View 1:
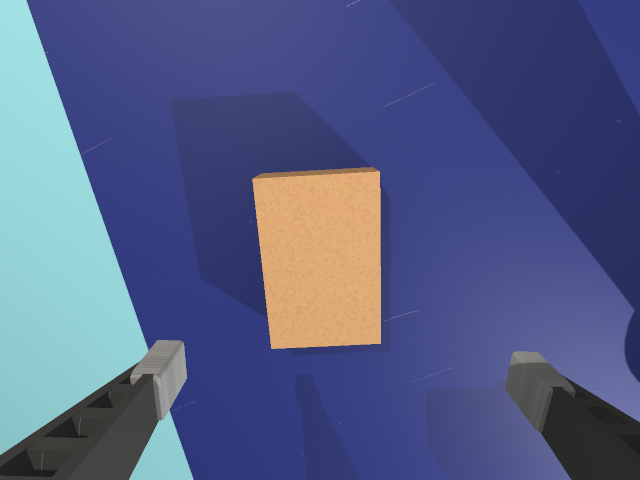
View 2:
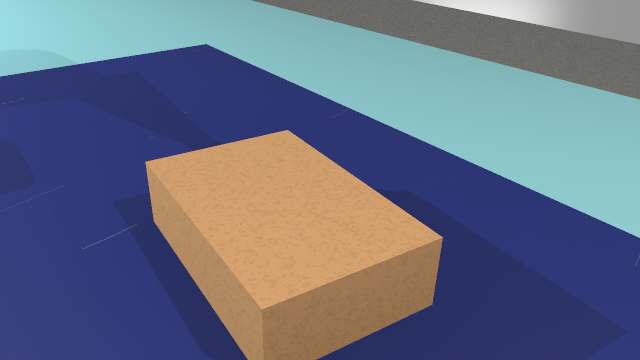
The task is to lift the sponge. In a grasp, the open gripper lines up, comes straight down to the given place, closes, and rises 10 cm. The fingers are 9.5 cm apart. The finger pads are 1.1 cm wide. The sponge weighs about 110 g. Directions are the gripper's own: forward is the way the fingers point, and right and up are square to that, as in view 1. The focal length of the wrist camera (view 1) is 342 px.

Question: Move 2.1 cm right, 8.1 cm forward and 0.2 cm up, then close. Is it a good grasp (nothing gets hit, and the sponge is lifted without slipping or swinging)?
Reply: No

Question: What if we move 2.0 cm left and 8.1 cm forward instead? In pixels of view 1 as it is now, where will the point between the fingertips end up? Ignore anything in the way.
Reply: (298, 265)

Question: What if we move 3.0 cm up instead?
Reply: (353, 270)

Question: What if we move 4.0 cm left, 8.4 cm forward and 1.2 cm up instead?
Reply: (260, 240)

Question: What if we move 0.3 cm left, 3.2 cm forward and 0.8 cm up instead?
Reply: (335, 293)

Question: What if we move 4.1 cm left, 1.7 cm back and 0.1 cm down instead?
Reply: (186, 407)

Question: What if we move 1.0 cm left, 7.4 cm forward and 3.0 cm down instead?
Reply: (314, 323)
